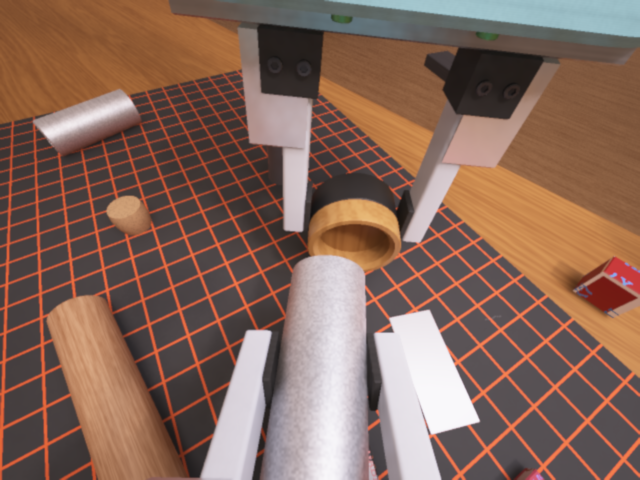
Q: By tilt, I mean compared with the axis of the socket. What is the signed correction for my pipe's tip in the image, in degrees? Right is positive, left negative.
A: -1.8°
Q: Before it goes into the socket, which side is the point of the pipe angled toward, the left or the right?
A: It's angled toward the right.
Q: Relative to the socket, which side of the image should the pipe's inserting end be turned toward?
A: Left
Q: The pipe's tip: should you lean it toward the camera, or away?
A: toward
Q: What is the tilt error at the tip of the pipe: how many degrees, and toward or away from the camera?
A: 1.7° away from the camera
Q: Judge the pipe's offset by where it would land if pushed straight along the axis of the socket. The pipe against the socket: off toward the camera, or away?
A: toward the camera
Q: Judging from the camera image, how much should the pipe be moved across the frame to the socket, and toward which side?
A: 11 mm toward the right
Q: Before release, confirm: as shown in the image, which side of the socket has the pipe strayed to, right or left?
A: Left
